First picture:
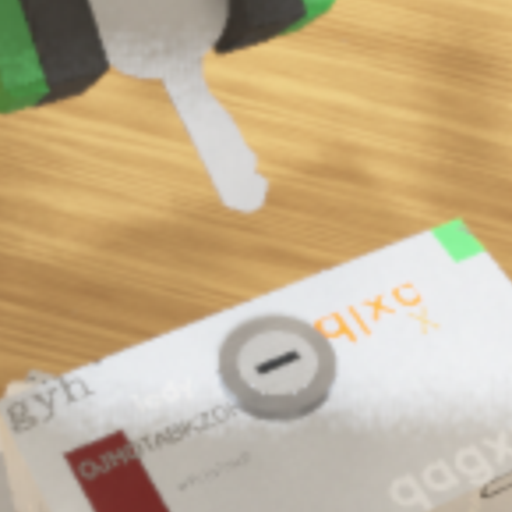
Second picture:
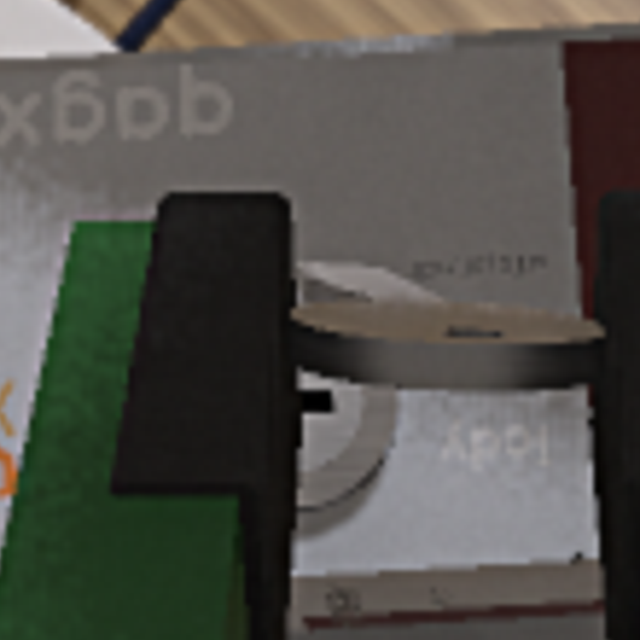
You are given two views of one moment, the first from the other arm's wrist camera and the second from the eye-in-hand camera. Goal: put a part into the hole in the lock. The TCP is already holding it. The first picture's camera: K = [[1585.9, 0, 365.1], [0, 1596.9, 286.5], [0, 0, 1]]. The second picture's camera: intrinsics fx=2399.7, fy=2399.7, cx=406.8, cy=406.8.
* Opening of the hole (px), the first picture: (277,362)
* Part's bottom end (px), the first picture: (253,206)
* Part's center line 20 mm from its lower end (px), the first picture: (200,96)
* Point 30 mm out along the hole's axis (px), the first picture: (282,246)
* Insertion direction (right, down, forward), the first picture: [-0.07, 0.65, 0.76]
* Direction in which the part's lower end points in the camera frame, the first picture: [0.35, 0.76, 0.55]
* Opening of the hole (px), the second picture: (291,402)
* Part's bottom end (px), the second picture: (326,275)
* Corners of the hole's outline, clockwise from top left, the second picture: (248,393), (332,388), (333,411), (249,416)
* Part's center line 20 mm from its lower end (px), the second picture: (387,310)
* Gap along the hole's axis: 42.2 mm
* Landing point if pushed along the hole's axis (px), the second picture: (347,396)
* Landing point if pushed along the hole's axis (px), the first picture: (250,375)
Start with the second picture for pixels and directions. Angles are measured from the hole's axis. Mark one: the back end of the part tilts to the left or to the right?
right
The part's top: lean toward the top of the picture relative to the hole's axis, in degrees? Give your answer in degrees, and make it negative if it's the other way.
-22.4
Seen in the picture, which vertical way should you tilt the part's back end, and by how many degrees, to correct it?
Up, 22.4°
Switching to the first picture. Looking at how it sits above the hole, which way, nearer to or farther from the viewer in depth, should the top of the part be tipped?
Toward the viewer
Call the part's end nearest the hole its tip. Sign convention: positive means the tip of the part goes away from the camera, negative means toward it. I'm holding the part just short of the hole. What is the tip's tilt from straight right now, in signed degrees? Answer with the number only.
-14.3
